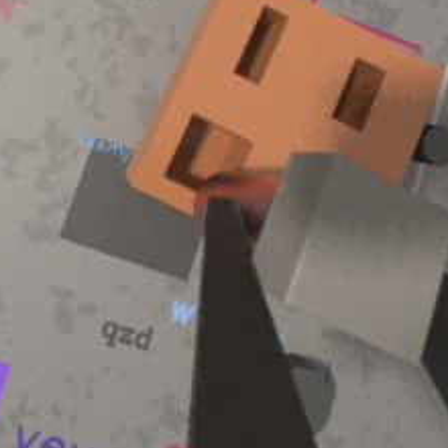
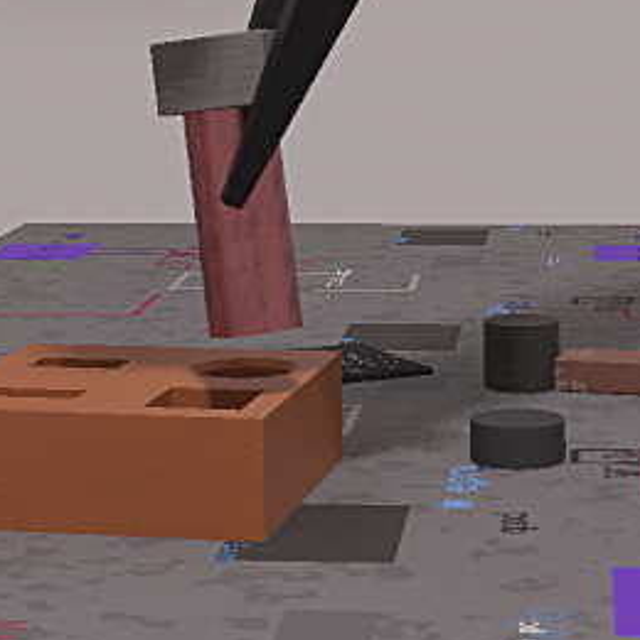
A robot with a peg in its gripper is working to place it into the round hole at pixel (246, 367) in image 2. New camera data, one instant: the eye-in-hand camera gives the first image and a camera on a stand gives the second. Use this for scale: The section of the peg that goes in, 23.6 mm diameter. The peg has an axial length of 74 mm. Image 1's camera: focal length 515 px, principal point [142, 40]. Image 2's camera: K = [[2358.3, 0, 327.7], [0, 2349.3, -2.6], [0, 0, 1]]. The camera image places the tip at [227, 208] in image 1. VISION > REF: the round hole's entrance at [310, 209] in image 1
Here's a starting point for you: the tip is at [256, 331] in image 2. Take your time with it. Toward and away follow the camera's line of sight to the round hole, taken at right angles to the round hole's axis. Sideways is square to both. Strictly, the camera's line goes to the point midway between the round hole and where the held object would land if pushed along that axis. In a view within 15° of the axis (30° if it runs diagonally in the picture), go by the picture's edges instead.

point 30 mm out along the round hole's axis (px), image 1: [353, 231]
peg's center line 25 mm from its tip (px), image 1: [261, 219]
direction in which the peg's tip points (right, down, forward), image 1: [-0.22, 0.19, 0.96]
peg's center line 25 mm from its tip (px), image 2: [244, 231]
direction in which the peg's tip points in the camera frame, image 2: [0.12, 0.99, -0.06]
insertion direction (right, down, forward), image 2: [0.01, 1.00, 0.03]
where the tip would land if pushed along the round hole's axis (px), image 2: [257, 393]
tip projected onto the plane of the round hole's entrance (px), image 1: [215, 198]

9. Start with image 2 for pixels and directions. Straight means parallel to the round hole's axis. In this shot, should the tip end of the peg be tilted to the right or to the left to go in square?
It should be tilted to the left.

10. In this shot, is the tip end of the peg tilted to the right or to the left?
It's tilted to the right.

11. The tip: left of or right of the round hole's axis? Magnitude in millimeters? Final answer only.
2.7 mm right

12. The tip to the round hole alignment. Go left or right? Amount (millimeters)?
2.7 mm left

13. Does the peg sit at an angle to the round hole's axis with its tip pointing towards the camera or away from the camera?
towards

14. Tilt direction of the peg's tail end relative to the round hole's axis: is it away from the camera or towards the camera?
away

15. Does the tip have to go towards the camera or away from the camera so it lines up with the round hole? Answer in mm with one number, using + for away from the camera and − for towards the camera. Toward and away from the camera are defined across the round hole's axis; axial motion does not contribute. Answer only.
35.0

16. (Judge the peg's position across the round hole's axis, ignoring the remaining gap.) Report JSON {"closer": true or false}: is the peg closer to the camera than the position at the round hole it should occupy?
{"closer": true}

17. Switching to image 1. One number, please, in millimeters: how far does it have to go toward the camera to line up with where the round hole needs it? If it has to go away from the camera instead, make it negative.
-32.0 mm

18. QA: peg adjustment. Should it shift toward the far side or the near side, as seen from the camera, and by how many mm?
Far side, 32.0 mm

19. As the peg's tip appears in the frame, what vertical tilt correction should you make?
Tip tilted up

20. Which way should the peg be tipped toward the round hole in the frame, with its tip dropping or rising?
rising
